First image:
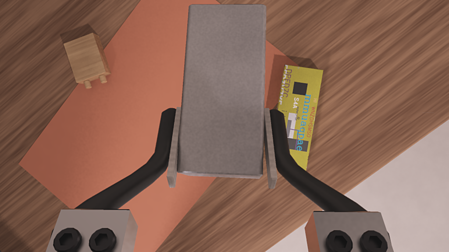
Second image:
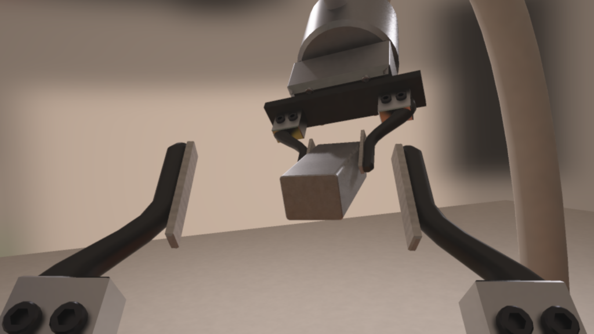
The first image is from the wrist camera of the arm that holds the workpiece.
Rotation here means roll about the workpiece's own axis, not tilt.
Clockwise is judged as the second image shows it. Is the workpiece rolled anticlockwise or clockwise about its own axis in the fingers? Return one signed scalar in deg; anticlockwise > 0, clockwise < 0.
-5
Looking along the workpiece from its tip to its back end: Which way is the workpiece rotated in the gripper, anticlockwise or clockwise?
clockwise
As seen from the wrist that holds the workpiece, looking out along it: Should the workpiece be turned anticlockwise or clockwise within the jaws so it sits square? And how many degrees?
clockwise, 5 degrees
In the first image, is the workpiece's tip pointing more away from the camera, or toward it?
away
